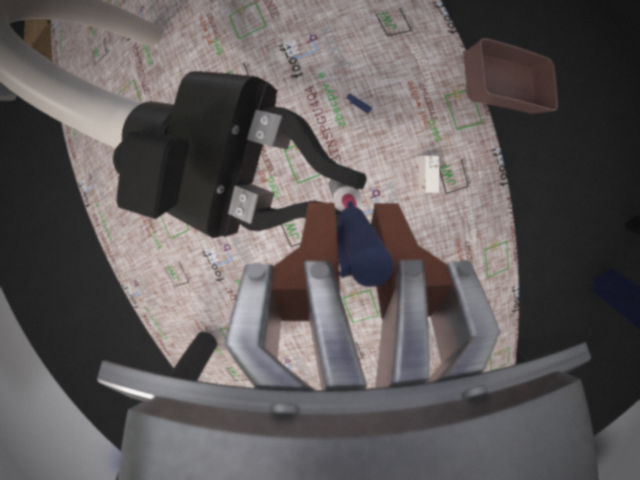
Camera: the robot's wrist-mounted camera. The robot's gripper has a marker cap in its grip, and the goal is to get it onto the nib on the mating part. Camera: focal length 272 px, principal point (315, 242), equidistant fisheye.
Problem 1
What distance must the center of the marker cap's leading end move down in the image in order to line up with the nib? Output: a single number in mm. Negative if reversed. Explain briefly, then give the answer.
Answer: Leading end at (351, 219), nib at (352, 207)
Gap along the axis ≈ 14.8 mm
Pushed straight on, it lands at (347, 210)
Its miss has a component of 2.5 px down in the image
Scale that way ≈ 2.24 px/mm
Offset = 2.5 / 2.24 = 1.1 mm
=> -1.1
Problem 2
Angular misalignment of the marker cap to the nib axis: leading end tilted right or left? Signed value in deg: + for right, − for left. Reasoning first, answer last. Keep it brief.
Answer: Leading end at (351, 219)
30 mm back along its center line: (364, 247)
If it were straight, that would be at (364, 247)
The difference has a component of 0.0 px left
At about 3.53 px/mm, that's 0.0 / 3.53 = 0.0 mm
Its tail end leans asin(0.0 / 30) = 0° that way
=> 0
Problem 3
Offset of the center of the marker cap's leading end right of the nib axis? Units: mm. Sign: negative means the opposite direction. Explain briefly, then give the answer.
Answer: Leading end at (351, 219), nib at (352, 207)
Gap along the axis ≈ 14.8 mm
Pushed straight on, it lands at (347, 210)
Its miss has a component of 4.1 px left
Scale that way ≈ 2.29 px/mm
Offset = 4.1 / 2.29 = 1.8 mm
=> -1.8
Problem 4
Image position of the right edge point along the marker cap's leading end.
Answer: (365, 219)
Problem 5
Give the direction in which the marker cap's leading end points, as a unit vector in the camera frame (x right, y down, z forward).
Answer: [0.01, -0.34, 0.94]
